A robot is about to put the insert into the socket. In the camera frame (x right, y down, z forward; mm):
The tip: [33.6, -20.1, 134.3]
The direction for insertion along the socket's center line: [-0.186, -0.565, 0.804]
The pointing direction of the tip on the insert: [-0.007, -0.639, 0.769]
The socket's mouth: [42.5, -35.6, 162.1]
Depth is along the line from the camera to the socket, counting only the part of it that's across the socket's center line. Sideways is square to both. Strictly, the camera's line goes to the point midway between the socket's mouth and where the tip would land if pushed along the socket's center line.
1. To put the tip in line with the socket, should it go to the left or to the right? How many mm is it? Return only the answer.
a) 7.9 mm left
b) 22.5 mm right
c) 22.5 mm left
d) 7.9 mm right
d
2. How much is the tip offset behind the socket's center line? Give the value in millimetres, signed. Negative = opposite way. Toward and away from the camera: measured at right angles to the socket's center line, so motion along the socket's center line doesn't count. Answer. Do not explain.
-12.8
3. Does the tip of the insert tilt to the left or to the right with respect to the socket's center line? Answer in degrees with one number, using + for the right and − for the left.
+11
